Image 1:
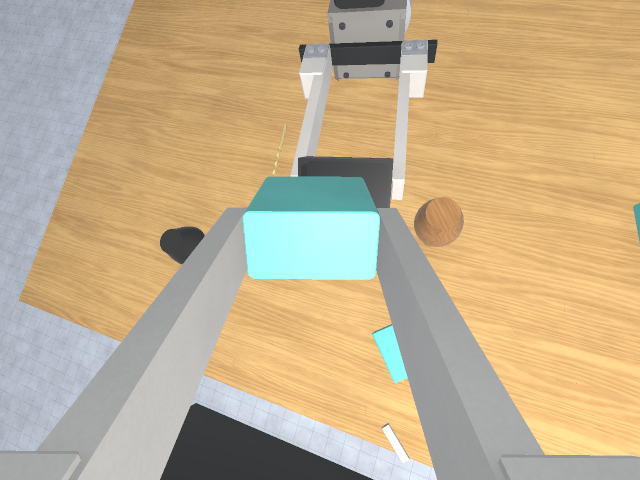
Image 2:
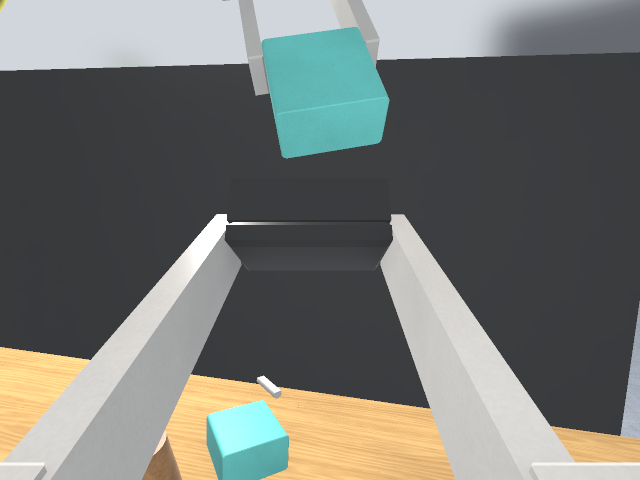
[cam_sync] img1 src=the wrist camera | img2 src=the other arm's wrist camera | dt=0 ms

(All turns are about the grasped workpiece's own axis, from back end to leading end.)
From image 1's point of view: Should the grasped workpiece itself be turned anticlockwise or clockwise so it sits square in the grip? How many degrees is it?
0 degrees
